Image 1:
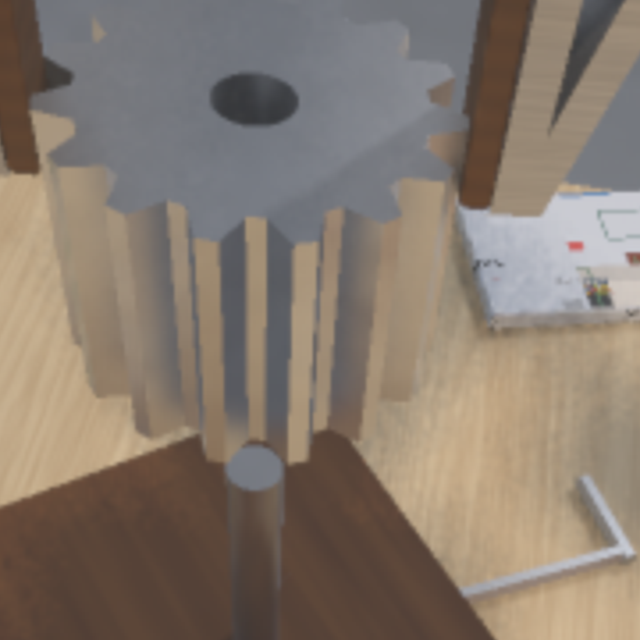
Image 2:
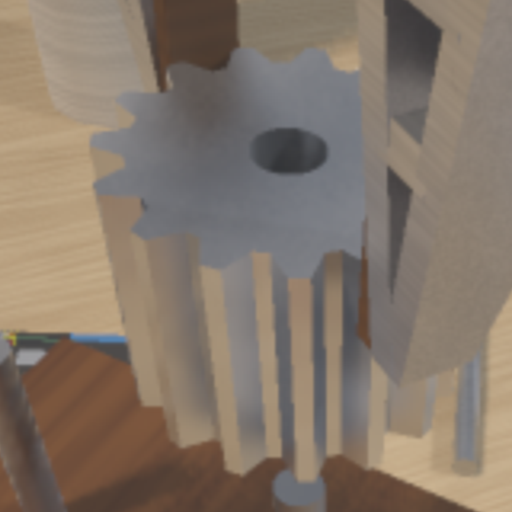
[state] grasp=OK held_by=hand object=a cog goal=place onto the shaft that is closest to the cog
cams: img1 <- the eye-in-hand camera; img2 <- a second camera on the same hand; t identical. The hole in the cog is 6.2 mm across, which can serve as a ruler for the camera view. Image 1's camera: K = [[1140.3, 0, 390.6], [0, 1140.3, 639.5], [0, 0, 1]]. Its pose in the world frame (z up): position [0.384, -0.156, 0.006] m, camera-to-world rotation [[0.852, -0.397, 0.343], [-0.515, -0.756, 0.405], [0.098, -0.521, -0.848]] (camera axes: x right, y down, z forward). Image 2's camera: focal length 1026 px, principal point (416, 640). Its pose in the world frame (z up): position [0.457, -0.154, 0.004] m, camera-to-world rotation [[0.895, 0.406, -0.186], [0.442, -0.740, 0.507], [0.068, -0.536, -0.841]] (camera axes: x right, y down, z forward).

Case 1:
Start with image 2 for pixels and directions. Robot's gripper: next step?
It's lined up and straight, so guide it straight on.
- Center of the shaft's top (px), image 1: (254, 467)
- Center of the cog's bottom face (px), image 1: (255, 328)
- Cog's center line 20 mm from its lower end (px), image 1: (254, 114)
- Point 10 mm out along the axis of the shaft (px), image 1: (254, 396)
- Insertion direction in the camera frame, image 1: [-0.10, 0.52, 0.85]
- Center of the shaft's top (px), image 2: (298, 486)
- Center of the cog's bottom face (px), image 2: (296, 360)
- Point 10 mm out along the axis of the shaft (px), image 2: (296, 421)
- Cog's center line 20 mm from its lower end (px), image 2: (289, 164)
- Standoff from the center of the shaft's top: 18.0 mm
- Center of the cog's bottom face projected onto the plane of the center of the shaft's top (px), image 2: (301, 485)
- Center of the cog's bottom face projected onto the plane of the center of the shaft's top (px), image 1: (255, 465)
